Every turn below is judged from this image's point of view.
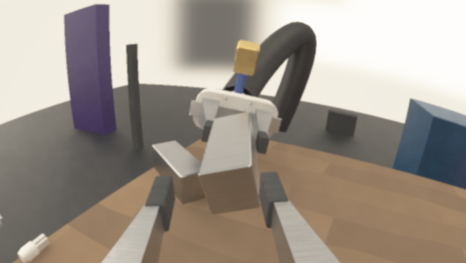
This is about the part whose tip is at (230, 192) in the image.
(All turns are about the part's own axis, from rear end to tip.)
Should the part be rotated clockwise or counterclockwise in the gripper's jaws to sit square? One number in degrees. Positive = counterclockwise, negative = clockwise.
-25
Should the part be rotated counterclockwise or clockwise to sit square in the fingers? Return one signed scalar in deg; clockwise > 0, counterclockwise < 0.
25
